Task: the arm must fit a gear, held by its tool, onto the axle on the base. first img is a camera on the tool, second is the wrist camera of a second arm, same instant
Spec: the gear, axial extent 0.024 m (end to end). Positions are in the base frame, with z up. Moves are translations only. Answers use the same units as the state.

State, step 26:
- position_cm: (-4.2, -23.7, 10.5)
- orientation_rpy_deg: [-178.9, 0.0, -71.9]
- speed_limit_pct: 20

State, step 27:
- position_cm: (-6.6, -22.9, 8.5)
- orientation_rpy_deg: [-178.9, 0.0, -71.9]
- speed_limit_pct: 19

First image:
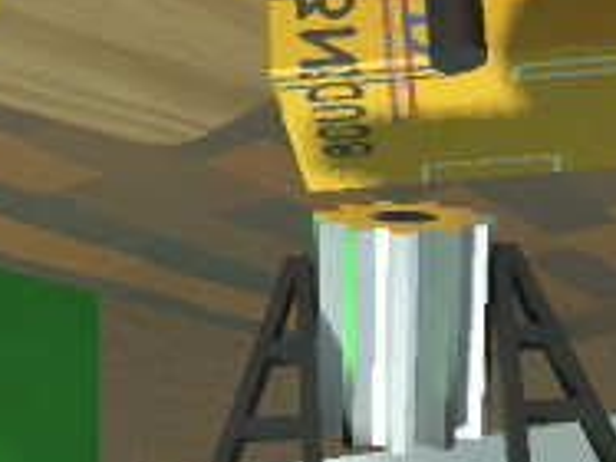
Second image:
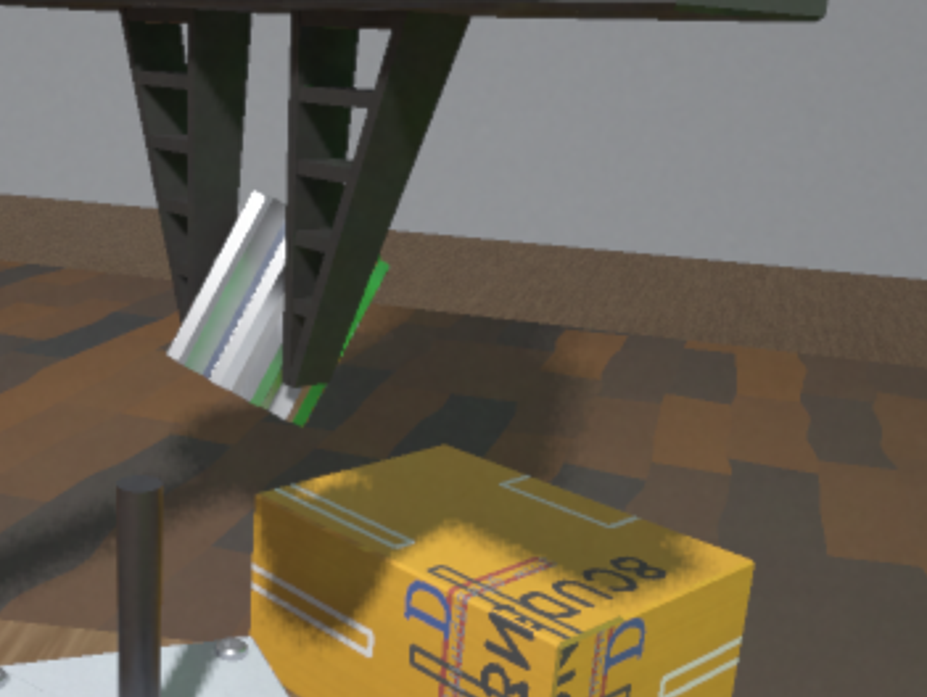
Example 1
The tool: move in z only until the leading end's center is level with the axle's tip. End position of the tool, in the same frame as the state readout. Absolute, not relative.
(-6.6, -22.9, 7.2)

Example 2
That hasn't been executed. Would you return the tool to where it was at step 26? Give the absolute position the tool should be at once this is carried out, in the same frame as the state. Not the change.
(-4.2, -23.7, 10.5)

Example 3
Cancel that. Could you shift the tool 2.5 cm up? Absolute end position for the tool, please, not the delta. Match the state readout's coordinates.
(-6.6, -22.9, 11.0)
